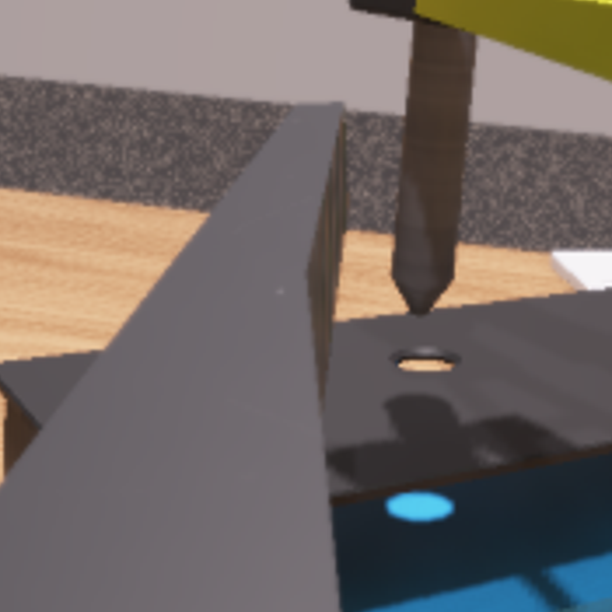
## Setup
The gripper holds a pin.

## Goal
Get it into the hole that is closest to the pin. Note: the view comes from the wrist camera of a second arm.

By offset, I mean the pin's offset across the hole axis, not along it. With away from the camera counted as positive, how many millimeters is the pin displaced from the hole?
-15.1 mm

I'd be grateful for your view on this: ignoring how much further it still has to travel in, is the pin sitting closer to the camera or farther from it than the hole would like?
closer

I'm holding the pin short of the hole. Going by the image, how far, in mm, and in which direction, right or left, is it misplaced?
1.2 mm, left

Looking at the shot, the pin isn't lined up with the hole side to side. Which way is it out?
Left

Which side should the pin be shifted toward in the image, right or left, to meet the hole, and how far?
Right, 1.2 mm

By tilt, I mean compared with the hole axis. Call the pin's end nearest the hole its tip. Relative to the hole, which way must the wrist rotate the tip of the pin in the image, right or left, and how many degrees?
Right, 2.8 degrees

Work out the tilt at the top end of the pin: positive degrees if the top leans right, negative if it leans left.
+2.8°
